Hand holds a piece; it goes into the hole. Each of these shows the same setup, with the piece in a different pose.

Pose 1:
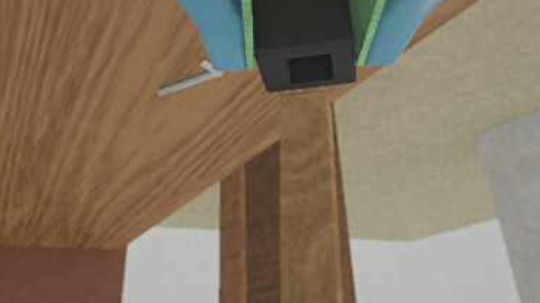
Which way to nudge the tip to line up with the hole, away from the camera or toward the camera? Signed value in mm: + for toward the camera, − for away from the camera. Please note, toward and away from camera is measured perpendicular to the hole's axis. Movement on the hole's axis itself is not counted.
1.2
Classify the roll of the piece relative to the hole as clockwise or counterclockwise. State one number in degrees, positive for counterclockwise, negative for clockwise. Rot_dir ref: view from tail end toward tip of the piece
3
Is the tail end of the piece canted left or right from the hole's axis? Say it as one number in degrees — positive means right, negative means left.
-2
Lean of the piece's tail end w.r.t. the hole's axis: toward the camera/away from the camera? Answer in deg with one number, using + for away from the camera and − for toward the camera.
6
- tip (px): (306, 100)
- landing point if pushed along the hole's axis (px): (304, 72)
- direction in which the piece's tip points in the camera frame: [0.00, -0.89, 0.46]

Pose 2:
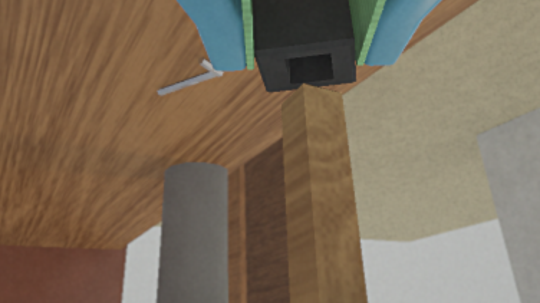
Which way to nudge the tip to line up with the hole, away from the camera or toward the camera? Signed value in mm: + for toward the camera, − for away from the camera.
2.3
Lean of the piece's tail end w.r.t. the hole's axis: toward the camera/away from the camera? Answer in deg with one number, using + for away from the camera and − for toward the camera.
2
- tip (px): (311, 97)
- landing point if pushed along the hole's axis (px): (309, 74)
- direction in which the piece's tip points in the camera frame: [-0.04, -0.85, 0.53]

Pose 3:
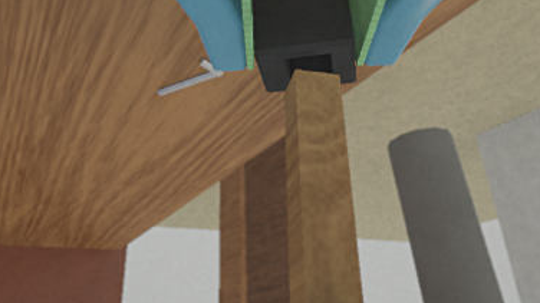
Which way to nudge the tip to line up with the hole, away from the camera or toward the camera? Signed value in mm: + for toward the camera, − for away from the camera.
0.0
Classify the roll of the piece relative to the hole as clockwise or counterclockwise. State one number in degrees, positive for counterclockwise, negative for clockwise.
-22
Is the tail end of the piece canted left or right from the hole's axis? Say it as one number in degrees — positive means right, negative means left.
-1
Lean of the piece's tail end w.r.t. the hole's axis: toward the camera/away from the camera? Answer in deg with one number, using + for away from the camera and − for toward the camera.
0
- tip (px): (311, 82)
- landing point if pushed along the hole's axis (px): (309, 69)
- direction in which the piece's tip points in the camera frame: [-0.02, -0.83, 0.55]

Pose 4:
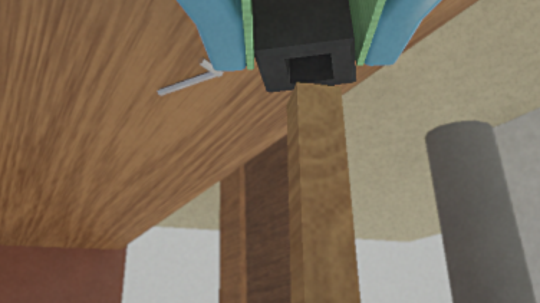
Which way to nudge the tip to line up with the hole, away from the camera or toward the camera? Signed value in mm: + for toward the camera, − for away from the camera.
2.7
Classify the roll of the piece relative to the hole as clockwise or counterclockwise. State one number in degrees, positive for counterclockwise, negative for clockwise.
-21
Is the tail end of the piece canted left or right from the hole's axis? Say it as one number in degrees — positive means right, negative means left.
-2
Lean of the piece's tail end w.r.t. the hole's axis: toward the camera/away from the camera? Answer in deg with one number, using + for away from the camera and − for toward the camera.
2
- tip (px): (312, 94)
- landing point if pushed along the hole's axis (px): (311, 74)
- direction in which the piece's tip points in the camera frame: [-0.01, -0.85, 0.53]

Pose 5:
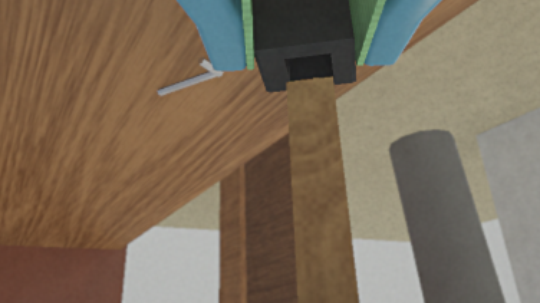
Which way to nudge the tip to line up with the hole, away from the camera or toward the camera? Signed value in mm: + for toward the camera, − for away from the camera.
0.0
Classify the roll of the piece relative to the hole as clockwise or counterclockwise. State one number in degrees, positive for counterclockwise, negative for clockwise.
0
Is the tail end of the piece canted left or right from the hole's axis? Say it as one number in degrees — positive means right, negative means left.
0
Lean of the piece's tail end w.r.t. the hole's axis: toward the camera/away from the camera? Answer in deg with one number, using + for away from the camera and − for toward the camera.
0
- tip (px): (311, 90)
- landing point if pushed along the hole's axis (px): (309, 69)
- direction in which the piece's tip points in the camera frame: [-0.03, -0.83, 0.56]

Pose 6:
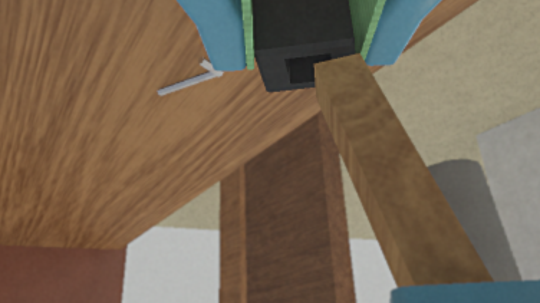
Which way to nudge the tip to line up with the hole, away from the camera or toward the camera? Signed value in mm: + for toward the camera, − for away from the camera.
-5.3
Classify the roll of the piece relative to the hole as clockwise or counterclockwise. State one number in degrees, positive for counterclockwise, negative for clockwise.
-5
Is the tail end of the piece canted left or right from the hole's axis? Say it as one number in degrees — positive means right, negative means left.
13
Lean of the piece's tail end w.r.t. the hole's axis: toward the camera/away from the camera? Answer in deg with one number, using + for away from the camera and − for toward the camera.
-13
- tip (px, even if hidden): (336, 74)
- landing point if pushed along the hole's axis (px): (334, 55)
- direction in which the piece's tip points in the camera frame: [-0.23, -0.64, 0.73]

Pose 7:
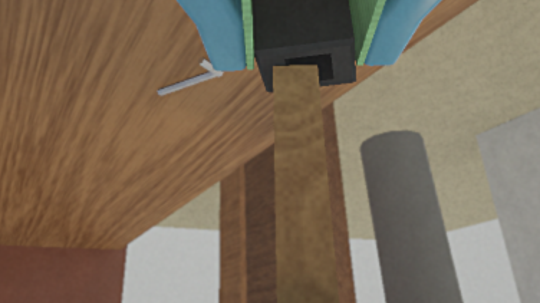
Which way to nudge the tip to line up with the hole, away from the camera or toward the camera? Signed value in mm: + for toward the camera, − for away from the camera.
2.6
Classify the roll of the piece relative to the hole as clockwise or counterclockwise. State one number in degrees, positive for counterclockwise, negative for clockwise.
-9
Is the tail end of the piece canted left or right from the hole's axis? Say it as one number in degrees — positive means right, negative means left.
0
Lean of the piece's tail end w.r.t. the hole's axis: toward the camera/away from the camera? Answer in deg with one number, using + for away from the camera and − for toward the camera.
-4
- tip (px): (294, 77)
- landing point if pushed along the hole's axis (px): (294, 75)
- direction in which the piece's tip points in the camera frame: [-0.02, -0.79, 0.61]

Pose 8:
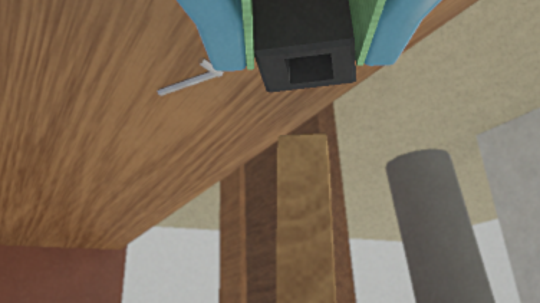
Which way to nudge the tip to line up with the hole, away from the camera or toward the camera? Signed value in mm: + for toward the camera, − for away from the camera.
3.6
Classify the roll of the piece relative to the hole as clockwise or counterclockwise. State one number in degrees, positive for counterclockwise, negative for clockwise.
-1
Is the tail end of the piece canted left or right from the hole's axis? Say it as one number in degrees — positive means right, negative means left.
-3
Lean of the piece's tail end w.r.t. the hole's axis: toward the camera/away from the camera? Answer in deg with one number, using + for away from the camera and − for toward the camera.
2
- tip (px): (304, 142)
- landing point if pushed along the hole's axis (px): (299, 77)
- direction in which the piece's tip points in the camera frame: [0.01, -0.85, 0.52]
